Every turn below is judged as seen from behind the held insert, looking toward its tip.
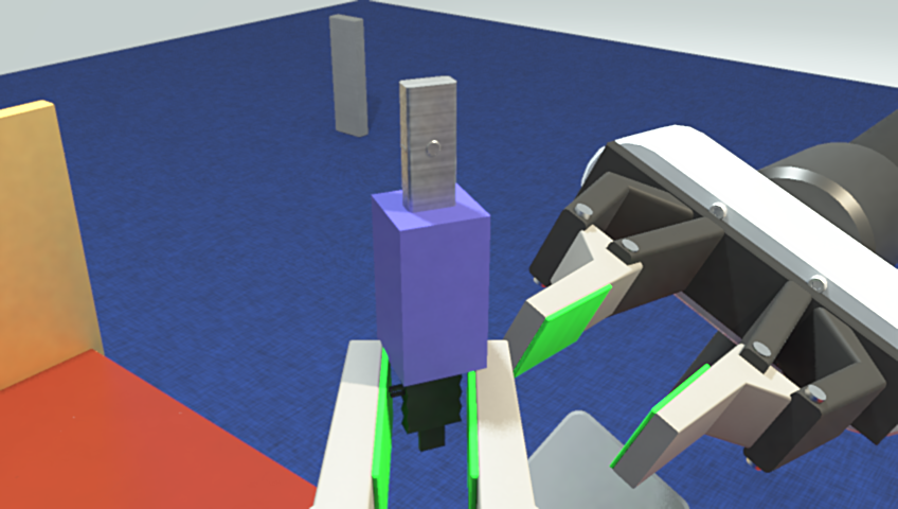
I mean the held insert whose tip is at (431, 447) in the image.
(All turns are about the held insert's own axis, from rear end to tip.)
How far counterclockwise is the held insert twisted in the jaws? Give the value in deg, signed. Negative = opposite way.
+21
